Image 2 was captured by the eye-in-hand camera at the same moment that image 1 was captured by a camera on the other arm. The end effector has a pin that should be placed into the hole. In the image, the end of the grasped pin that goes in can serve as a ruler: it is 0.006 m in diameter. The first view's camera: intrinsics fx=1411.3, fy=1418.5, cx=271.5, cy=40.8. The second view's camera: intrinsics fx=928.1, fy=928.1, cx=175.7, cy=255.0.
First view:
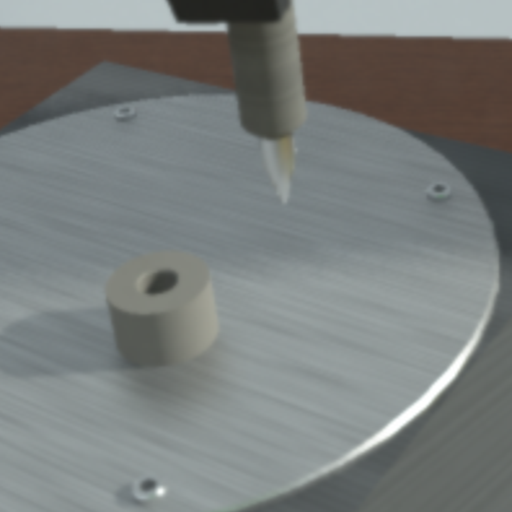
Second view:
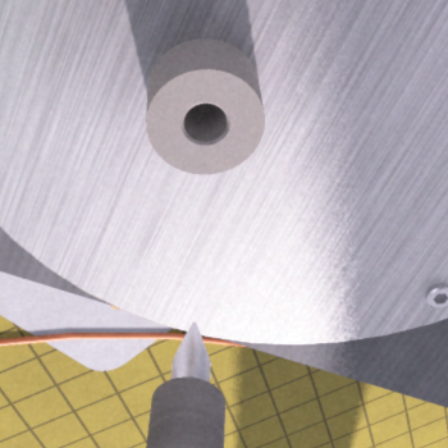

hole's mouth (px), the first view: (157, 281)
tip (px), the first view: (284, 202)
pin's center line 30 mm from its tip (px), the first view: (264, 48)
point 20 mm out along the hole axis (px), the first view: (139, 186)
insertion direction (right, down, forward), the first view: [0.12, 0.89, 0.43]
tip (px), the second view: (194, 324)
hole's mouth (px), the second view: (205, 124)
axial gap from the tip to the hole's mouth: 1.9 cm
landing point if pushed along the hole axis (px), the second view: (192, 255)
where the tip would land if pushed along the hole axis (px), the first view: (296, 292)

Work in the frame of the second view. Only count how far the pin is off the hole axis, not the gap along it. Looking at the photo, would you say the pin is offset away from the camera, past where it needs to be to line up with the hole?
Yes

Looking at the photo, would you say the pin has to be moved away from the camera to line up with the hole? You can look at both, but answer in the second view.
No

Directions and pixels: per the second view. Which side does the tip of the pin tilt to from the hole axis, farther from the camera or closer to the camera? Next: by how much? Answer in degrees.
closer, 1.5°

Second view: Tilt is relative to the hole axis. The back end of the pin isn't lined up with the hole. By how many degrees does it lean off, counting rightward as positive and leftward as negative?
-4.3°

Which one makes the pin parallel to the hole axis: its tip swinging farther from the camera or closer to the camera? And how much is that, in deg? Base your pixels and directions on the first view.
closer, 4.6°
